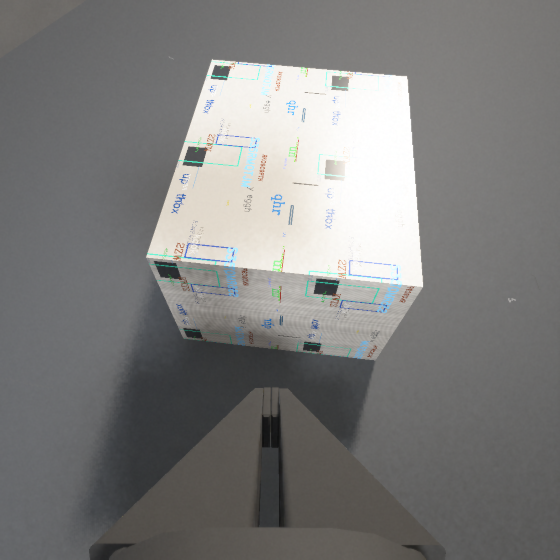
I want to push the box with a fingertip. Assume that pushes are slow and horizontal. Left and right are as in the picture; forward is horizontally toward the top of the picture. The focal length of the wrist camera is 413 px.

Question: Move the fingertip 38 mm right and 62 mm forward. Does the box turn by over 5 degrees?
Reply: Yes.

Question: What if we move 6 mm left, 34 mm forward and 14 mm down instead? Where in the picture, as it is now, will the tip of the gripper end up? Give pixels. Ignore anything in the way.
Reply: (256, 320)

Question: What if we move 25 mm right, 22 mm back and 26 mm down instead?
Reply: (343, 487)

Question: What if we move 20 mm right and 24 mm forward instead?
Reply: (331, 330)

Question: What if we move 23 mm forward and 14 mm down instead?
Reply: (271, 347)
